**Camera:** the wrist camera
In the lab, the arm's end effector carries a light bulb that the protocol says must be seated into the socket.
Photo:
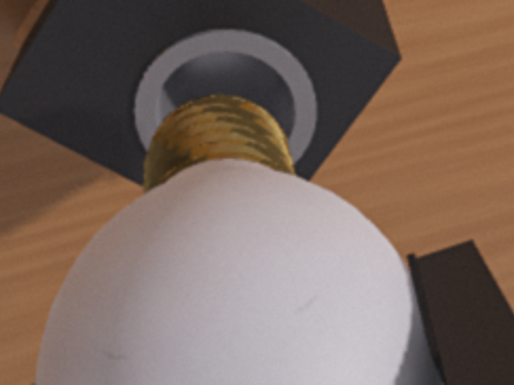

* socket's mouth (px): (225, 113)
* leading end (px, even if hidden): (217, 159)
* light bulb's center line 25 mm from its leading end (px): (225, 236)
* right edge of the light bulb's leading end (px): (283, 160)
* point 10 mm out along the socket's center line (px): (224, 143)
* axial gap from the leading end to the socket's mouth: 16.7 mm
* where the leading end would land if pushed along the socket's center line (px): (219, 108)
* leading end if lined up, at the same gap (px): (223, 165)
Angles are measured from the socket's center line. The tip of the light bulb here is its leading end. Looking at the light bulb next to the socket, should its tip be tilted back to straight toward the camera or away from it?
Its tip should be tilted back toward the camera.
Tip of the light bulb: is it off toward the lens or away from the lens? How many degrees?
Away from the lens, 9°
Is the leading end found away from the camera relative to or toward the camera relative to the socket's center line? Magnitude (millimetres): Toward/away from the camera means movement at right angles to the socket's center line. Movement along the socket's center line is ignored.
1.2 mm toward
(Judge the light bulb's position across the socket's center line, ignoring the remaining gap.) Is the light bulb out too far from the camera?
No
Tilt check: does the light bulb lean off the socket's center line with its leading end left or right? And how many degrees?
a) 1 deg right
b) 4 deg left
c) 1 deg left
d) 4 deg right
b
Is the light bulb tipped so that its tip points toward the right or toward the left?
Its tip points toward the left.
